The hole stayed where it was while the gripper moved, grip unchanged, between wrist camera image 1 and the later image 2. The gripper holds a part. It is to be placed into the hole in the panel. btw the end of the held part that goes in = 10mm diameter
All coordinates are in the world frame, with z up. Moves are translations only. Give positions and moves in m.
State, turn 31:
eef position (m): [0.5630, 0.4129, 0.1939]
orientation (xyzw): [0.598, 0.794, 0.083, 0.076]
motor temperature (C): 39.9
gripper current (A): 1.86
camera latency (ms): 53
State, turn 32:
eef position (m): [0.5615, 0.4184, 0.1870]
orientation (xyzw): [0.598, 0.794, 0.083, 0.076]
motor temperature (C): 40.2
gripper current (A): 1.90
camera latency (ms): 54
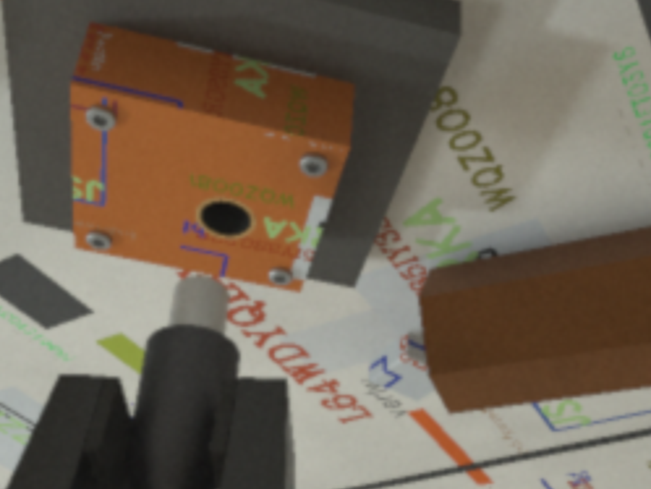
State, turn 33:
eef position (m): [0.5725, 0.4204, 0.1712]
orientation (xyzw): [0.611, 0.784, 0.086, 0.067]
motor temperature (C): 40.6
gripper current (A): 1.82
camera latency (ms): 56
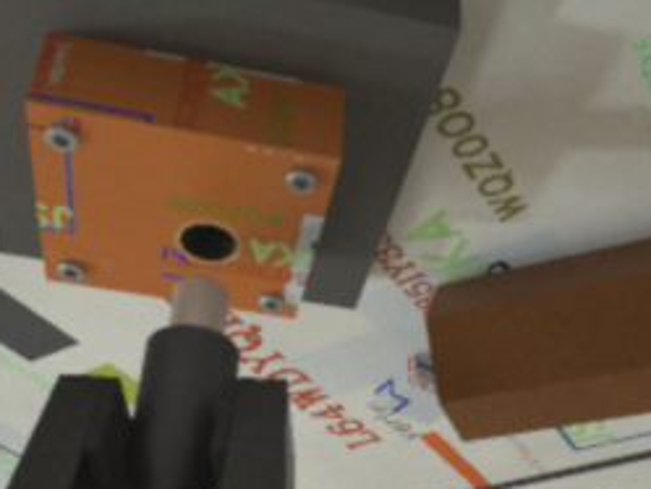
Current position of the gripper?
[0.5725, 0.4204, 0.1712]

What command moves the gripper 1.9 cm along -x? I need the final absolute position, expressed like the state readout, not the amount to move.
[0.5535, 0.4204, 0.1712]

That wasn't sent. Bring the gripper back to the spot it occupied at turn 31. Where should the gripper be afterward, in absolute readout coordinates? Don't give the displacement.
[0.5630, 0.4129, 0.1939]
